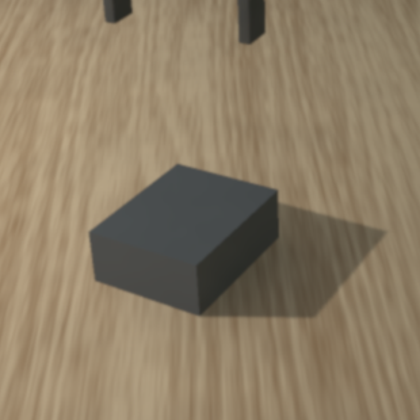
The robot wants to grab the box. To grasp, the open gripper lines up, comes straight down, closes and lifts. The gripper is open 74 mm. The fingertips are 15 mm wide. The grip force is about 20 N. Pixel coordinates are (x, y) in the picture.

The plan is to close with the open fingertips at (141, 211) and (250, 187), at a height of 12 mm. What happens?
It slips out as the fingers close.
